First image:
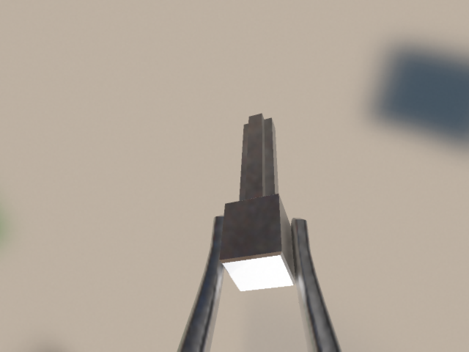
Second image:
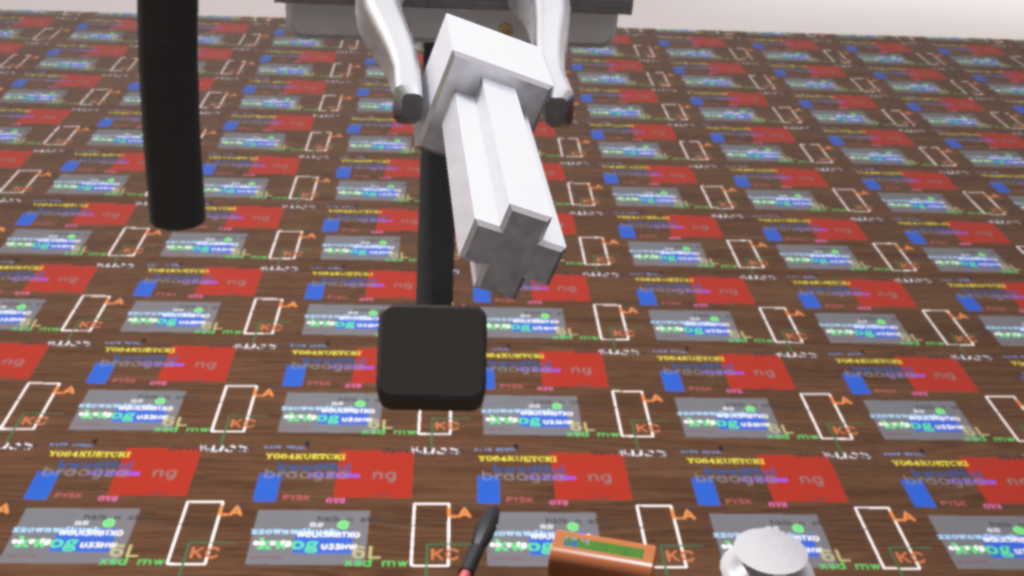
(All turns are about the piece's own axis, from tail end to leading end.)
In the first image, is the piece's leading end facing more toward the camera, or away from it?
Away
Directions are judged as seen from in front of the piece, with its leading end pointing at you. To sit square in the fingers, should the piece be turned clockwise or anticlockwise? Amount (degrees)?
18° anticlockwise
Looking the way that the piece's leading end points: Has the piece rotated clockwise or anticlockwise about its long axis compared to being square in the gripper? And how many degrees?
18° anticlockwise
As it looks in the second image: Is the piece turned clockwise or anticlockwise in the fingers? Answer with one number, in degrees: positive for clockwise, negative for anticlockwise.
18
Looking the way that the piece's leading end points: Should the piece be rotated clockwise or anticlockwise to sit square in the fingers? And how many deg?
18° clockwise
